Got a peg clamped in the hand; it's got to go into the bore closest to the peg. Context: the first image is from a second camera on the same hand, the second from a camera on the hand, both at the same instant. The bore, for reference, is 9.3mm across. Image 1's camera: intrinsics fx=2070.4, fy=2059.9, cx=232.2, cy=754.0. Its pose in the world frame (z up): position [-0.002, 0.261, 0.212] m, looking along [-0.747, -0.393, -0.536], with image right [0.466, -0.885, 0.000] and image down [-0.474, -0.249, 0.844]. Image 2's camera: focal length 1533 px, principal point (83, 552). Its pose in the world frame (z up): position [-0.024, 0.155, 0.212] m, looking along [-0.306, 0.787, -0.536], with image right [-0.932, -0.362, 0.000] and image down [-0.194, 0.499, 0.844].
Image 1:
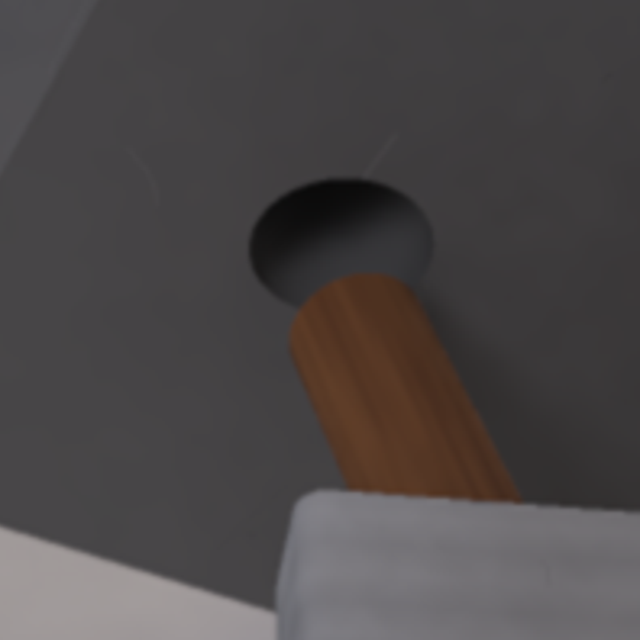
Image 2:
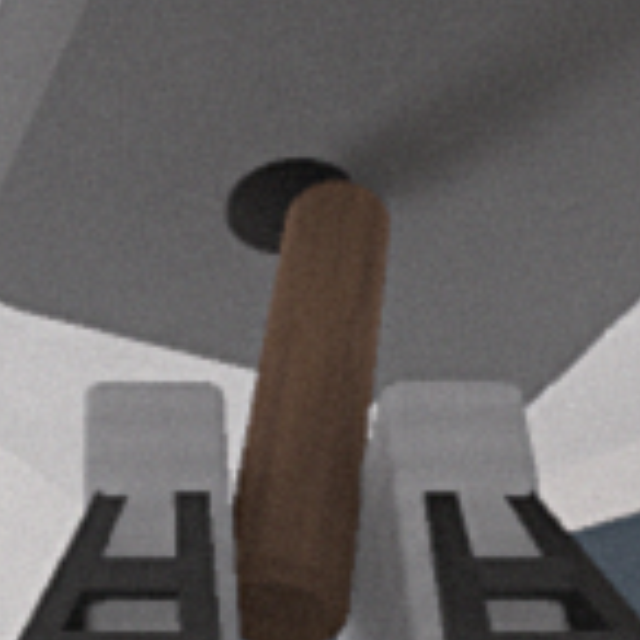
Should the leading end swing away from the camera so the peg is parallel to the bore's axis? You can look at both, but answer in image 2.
No
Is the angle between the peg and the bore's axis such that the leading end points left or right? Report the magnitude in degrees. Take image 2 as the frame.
Right, 9 degrees
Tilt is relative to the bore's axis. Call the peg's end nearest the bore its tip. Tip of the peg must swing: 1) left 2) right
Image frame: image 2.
1
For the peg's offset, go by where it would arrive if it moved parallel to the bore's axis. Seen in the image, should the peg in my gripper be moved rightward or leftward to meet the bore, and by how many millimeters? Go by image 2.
Leftward, 3.1 mm
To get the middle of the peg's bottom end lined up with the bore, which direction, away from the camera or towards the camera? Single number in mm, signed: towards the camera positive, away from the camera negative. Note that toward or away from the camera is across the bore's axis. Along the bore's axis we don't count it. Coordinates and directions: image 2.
-0.3
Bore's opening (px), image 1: (341, 249)
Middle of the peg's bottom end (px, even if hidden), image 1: (351, 322)
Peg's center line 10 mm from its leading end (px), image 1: (408, 442)
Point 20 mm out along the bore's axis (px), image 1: (353, 563)
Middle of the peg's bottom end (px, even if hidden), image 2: (339, 220)
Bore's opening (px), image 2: (291, 207)
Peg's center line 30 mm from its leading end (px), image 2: (294, 518)
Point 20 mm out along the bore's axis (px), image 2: (315, 439)
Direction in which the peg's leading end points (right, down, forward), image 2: [0.20, -0.69, 0.69]
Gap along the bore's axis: 2.1 mm
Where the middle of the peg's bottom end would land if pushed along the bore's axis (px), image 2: (336, 198)
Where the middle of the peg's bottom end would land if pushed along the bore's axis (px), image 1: (350, 292)
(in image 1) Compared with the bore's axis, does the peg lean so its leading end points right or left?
Left
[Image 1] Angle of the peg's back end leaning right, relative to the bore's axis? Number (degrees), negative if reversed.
14
